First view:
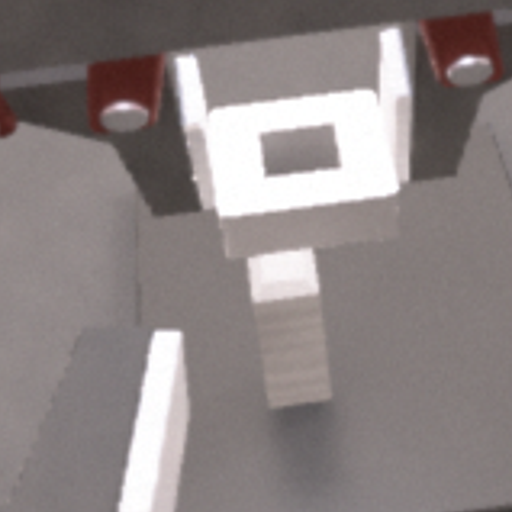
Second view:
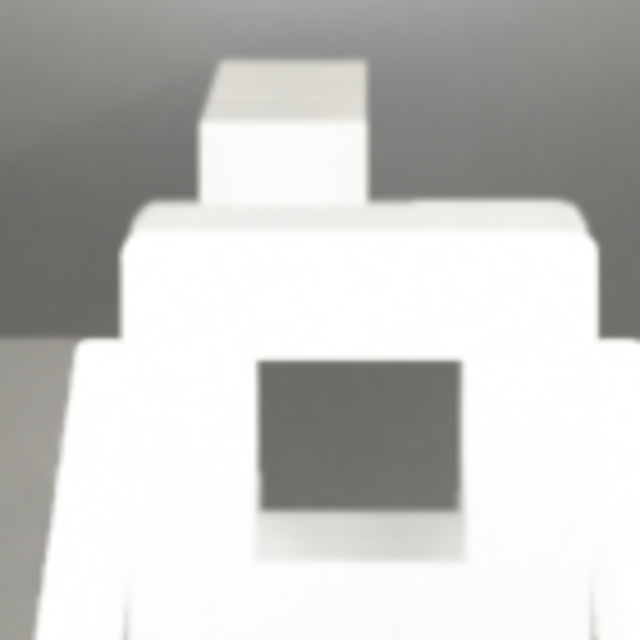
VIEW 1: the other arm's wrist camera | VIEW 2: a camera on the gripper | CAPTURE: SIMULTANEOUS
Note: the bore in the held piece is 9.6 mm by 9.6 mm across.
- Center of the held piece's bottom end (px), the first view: (305, 195)
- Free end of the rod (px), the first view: (281, 266)
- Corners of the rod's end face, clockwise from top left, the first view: (259, 255), (300, 250), (304, 277), (263, 283)
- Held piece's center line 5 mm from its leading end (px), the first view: (301, 162)
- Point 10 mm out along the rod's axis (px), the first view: (273, 208)
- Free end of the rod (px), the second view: (283, 210)
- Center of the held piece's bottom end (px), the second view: (358, 414)
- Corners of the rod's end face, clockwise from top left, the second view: (231, 160), (334, 160), (334, 260), (232, 260)
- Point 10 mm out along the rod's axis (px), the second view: (277, 255)
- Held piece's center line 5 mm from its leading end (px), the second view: (359, 447)
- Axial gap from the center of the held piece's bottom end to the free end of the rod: 16.6 mm
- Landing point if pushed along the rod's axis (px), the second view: (359, 322)
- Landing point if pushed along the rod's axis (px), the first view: (316, 293)

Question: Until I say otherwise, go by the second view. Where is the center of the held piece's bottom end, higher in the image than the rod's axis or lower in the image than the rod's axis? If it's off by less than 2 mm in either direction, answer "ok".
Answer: Lower

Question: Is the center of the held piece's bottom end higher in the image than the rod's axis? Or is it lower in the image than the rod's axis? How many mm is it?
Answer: Lower, 6.1 mm

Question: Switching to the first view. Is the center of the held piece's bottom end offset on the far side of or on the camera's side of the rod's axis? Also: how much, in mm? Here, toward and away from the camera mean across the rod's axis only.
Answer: Camera's side, 6.1 mm

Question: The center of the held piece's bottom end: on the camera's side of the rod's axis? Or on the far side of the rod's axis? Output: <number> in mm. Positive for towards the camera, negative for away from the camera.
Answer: 6.1
